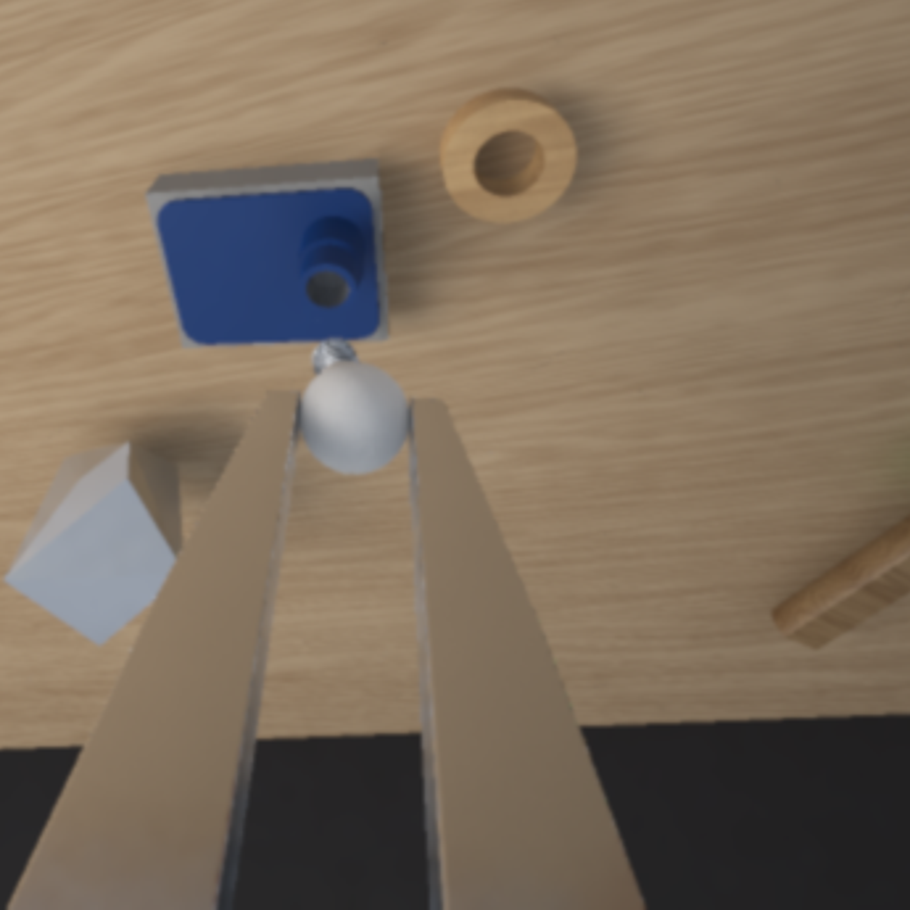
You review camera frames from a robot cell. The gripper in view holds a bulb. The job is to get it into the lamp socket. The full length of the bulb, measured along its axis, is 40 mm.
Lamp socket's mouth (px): [327, 289]
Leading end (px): [333, 356]
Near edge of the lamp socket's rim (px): [329, 271]
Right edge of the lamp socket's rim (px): [348, 292]
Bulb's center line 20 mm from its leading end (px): [348, 399]
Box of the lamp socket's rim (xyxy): [305, 271, 348, 307]
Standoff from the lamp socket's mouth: 32.7 mm
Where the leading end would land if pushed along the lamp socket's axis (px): [339, 293]

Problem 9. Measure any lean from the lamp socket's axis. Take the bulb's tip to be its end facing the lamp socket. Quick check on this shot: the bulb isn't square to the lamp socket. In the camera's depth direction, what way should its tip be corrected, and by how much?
Toward the camera, 6°

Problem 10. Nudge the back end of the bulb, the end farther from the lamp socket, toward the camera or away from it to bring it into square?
Away from it

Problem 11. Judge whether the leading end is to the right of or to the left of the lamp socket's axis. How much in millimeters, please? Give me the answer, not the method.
3.9 mm right

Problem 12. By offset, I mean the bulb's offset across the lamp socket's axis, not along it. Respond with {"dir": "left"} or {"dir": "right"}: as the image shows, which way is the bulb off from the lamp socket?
{"dir": "right"}

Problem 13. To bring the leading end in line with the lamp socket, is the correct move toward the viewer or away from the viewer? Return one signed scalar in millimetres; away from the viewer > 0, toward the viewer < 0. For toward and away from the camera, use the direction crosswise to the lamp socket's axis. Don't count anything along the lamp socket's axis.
-0.8
